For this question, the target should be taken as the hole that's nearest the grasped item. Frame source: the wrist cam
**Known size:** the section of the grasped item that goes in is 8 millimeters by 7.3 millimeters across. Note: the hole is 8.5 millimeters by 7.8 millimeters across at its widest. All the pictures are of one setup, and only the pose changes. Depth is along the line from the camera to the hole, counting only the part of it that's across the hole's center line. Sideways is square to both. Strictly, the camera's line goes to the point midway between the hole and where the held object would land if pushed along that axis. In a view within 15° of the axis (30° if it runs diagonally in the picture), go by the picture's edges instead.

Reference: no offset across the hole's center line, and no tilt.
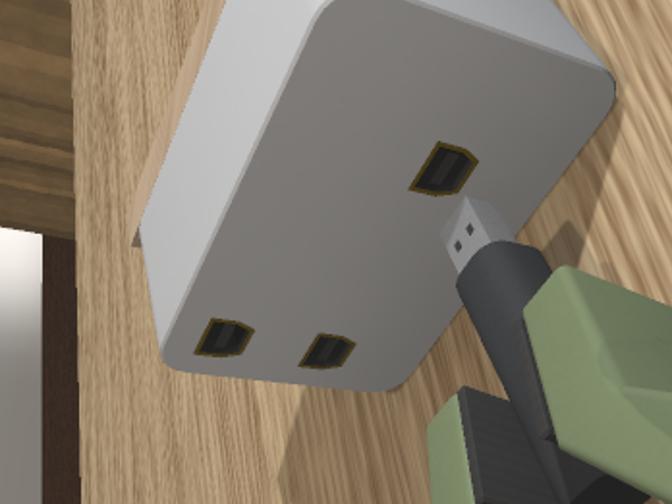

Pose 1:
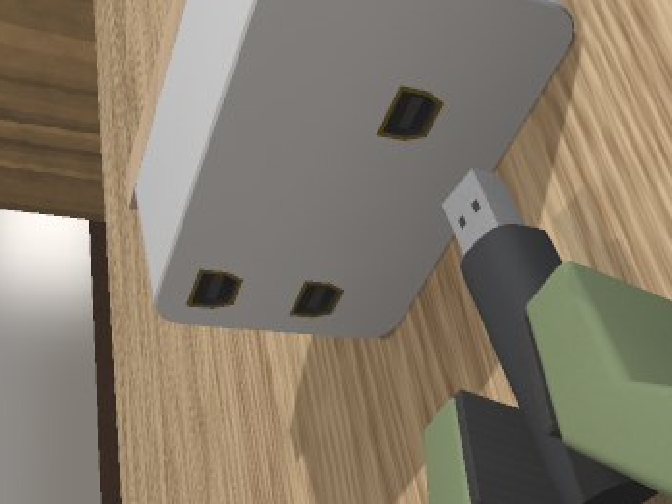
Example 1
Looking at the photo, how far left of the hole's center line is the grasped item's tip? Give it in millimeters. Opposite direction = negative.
-3.5
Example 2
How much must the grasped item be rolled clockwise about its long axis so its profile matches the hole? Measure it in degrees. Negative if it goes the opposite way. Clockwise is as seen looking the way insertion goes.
-4.3

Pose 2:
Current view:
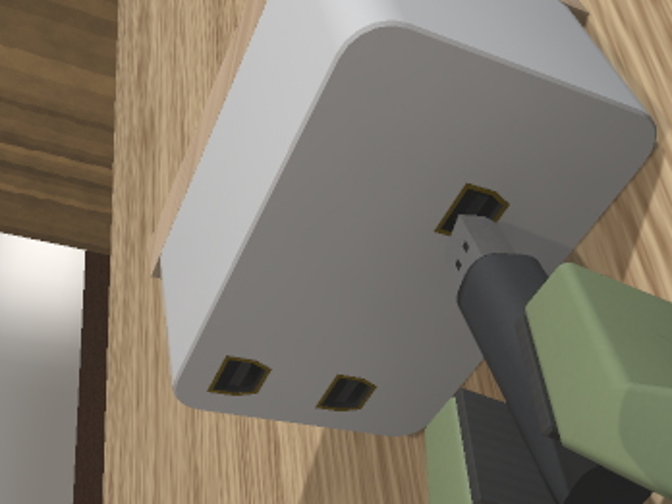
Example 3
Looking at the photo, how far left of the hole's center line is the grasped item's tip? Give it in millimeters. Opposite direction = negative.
1.8
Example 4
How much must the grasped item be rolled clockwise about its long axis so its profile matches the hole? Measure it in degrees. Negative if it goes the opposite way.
11.2

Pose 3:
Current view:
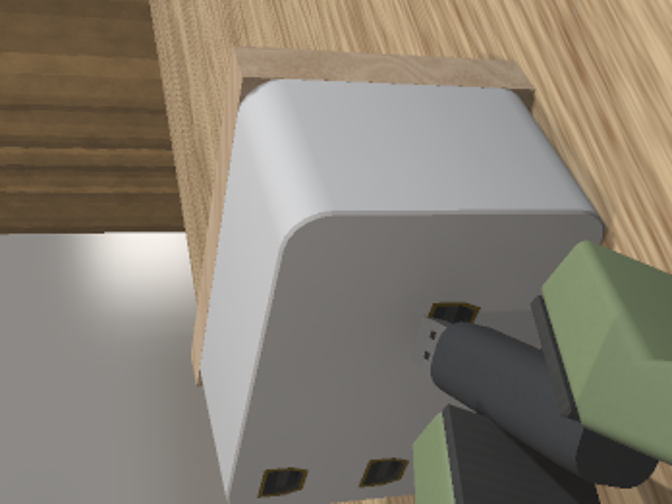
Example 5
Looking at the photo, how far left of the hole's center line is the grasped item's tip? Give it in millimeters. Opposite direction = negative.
3.8
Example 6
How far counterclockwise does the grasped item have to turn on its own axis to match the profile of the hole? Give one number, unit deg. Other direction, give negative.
14.1

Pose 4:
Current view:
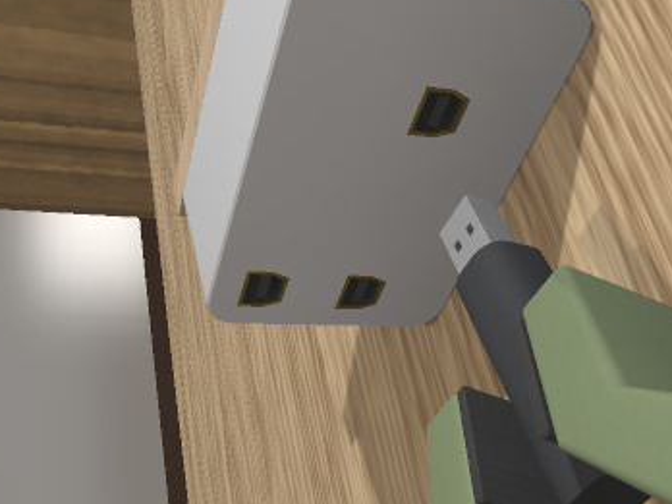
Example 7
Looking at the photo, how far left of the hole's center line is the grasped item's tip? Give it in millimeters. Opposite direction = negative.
3.7
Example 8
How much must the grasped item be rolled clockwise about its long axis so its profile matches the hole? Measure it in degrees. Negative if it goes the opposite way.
-9.2

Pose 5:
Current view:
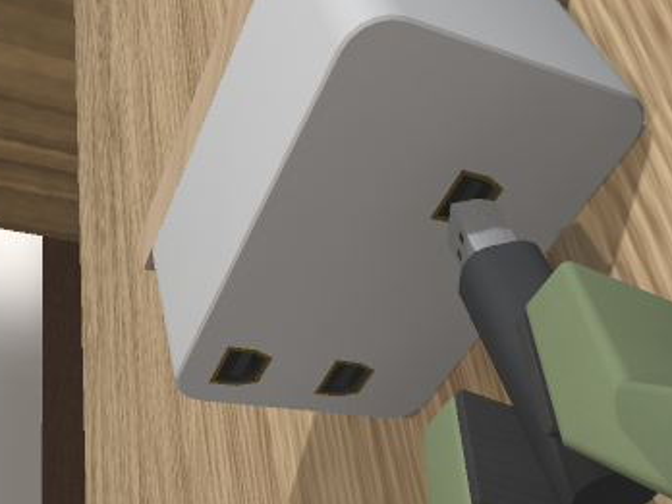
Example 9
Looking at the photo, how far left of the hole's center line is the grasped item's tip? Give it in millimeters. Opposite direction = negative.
1.2
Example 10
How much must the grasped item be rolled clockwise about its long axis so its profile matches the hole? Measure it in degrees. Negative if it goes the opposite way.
27.6

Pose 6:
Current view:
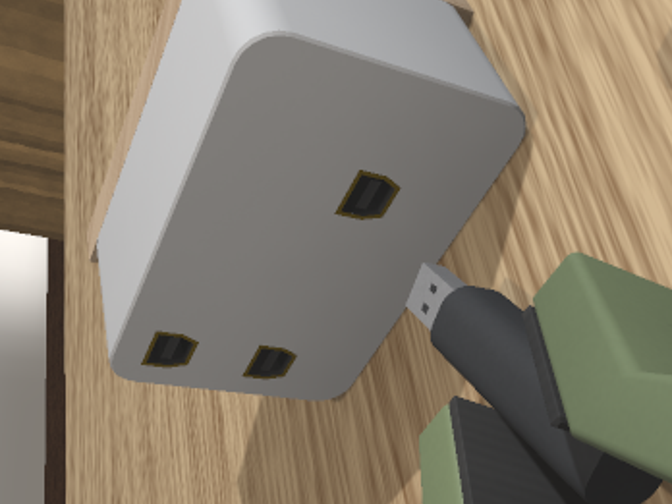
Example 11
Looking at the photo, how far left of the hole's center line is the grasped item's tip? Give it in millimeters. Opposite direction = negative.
-3.7
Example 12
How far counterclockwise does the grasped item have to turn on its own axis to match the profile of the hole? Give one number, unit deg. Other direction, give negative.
0.0

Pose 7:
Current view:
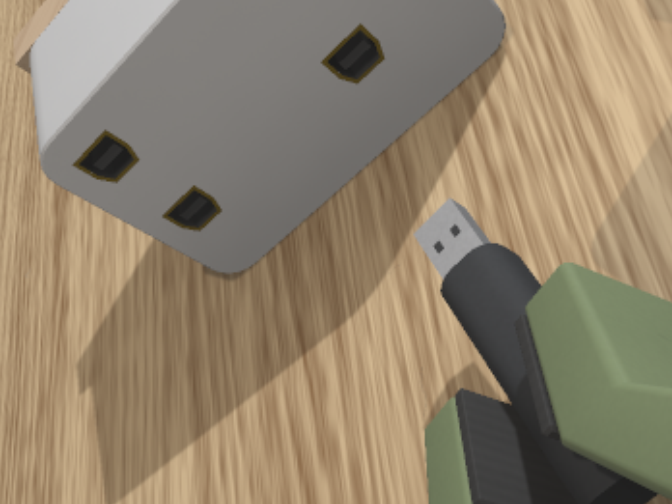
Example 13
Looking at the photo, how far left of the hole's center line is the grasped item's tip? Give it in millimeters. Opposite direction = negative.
-0.5
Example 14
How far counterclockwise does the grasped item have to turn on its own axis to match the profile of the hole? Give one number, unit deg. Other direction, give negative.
-3.5
